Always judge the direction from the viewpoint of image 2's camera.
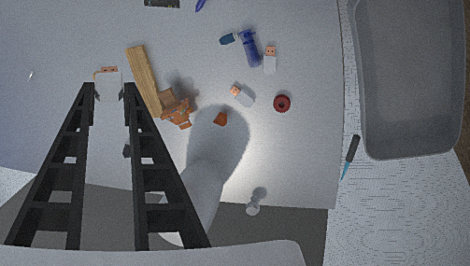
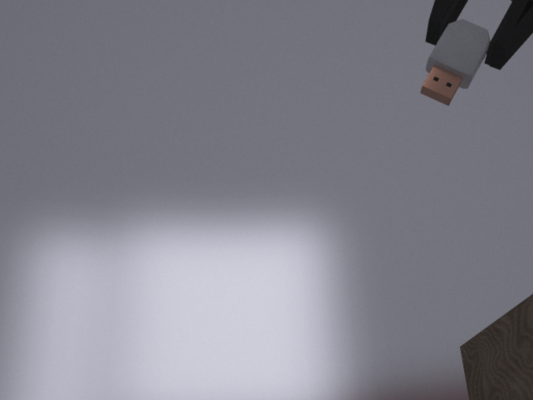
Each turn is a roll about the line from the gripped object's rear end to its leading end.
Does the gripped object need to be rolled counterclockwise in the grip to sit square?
yes
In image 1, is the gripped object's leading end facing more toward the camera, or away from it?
away
